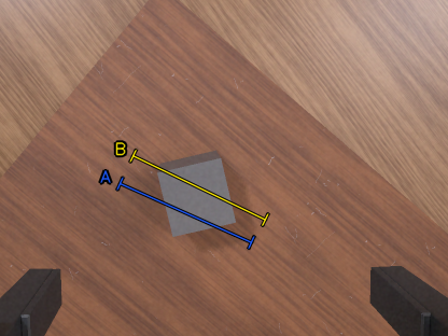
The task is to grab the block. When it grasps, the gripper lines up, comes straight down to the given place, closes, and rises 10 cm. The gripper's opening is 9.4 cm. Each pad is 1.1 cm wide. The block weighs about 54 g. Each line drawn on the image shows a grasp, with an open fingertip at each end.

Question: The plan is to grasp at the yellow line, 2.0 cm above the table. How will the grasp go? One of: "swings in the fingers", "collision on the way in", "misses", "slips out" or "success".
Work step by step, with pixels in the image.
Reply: Open fingertips: (133, 155) and (265, 219)
Way in: clear.
The fingers overlap it by 1.8 cm from their tips.
Width at the pads: 5.4 cm
Once gripped, the pads press on it about 10° from head-on.
Weight: about 54 g
Center of mass: (195, 191), 0.3 cm horizontally from the middle of where it's gripped
The pads can hold that.
Answer: success
